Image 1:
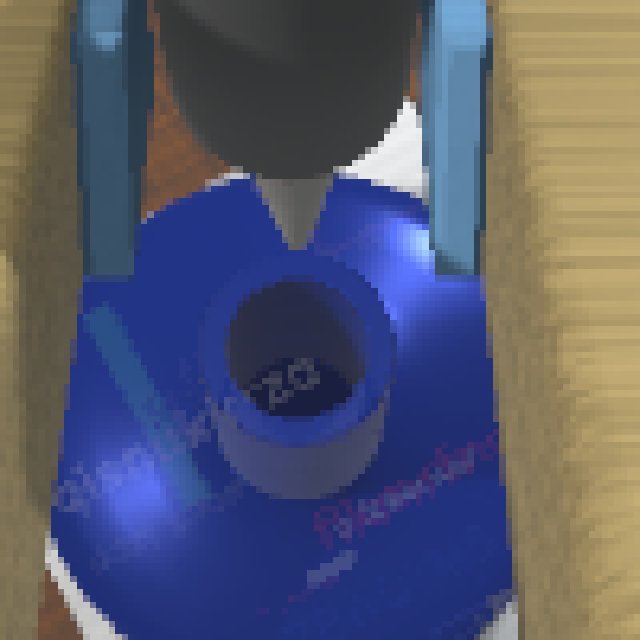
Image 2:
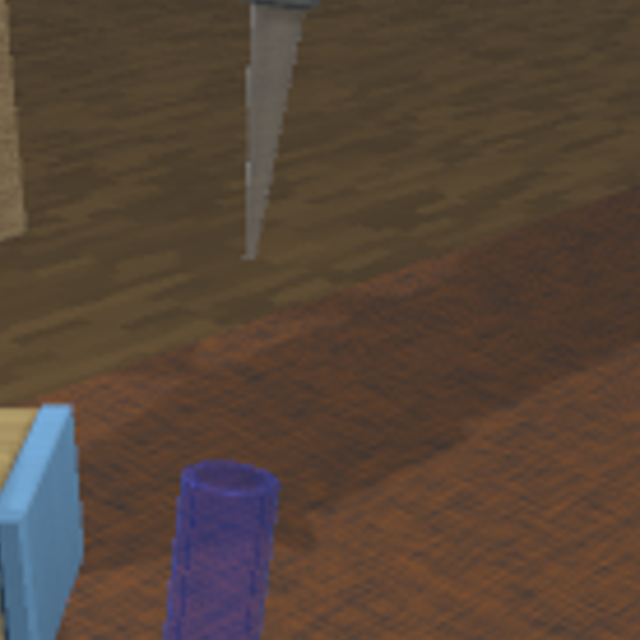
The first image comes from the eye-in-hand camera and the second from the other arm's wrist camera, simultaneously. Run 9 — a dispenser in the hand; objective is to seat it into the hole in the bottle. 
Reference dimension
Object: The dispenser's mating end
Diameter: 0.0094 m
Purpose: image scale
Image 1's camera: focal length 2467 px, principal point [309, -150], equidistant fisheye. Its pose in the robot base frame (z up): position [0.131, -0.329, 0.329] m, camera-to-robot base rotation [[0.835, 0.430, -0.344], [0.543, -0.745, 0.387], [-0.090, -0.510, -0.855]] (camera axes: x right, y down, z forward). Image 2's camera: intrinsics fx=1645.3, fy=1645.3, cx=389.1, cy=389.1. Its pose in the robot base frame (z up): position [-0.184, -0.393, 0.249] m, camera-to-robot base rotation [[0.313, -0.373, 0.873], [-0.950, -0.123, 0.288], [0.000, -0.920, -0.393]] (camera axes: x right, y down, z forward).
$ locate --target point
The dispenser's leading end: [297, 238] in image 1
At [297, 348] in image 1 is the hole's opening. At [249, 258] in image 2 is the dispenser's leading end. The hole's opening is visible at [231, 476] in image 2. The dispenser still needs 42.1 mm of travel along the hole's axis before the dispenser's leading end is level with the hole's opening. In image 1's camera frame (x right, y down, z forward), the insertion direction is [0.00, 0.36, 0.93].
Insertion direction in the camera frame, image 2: [-0.14, 0.95, 0.27]
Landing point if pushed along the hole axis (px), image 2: [224, 476]
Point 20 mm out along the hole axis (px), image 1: [295, 308]
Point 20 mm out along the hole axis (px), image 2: [243, 375]
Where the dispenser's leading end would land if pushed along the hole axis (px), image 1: [299, 333]
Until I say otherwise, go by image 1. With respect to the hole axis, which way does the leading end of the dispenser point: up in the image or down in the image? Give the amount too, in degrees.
0°
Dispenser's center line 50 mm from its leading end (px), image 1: [288, 44]
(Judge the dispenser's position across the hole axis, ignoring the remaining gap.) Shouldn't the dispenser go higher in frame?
No
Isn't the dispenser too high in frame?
Yes
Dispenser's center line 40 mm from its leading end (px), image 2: [274, 35]
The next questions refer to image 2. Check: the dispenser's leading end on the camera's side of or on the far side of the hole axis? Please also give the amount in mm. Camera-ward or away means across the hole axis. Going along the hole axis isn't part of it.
0 mm
